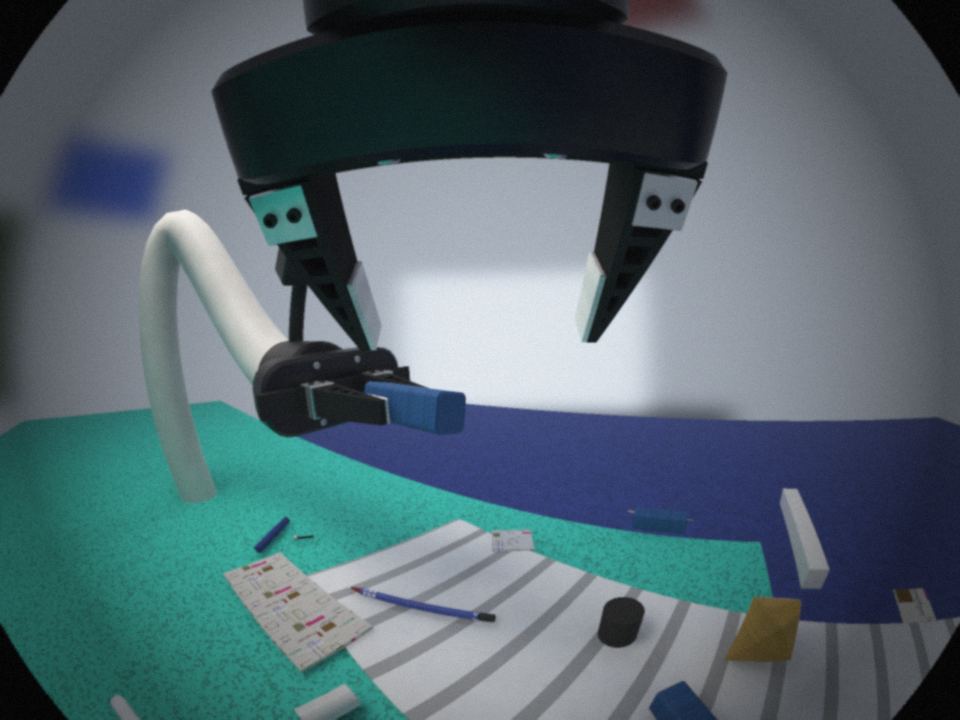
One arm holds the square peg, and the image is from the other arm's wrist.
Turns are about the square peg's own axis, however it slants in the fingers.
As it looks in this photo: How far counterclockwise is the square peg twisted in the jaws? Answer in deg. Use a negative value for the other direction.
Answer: -13

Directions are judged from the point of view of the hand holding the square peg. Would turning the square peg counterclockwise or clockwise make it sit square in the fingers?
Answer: clockwise
